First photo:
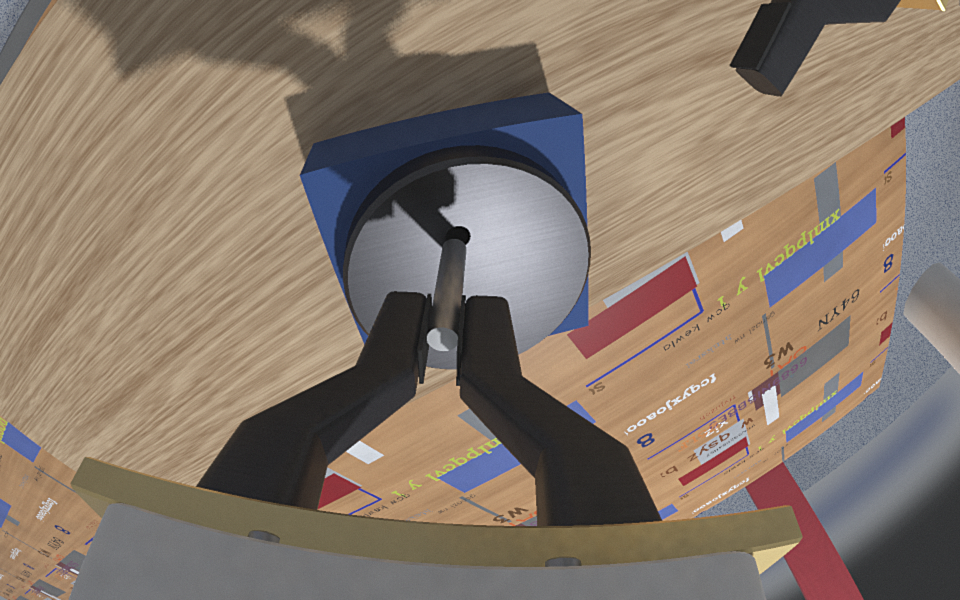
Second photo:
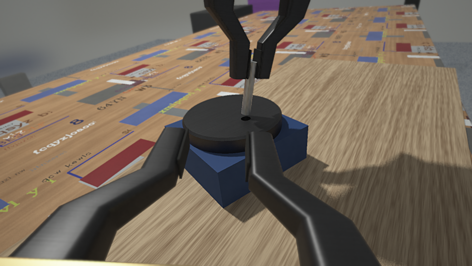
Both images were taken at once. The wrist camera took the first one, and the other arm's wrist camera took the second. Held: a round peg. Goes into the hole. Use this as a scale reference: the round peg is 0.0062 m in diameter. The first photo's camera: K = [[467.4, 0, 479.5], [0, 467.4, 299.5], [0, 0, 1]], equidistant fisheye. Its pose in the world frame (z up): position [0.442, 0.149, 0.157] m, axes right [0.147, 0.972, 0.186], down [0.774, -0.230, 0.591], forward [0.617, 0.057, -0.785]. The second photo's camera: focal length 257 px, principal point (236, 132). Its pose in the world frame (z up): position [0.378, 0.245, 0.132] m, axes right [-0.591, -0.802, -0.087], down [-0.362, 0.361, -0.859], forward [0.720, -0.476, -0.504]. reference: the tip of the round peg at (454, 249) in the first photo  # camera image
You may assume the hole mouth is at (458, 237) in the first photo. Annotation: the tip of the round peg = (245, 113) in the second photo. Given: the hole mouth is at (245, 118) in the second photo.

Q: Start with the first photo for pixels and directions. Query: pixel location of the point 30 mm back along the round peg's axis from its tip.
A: (444, 326)
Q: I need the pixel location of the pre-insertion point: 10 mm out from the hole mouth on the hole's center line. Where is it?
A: (464, 257)
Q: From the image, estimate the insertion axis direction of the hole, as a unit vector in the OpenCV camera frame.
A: [-0.19, -0.59, 0.79]
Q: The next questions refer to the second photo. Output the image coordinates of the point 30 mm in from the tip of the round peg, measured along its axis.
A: (251, 68)
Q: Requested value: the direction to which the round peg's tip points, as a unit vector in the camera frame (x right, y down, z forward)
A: [-0.10, 0.90, 0.42]
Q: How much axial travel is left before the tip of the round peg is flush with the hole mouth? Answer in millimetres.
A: 3 mm
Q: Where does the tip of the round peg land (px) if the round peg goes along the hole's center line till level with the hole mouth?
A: (246, 116)
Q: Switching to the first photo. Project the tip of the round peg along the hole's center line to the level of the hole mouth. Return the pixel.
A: (453, 244)
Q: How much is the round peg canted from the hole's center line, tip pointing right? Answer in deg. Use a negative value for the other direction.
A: 12
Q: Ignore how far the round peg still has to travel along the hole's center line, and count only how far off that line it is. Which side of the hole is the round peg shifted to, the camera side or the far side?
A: The far side, 2 mm.
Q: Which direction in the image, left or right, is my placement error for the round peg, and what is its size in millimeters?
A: Left, 2 mm
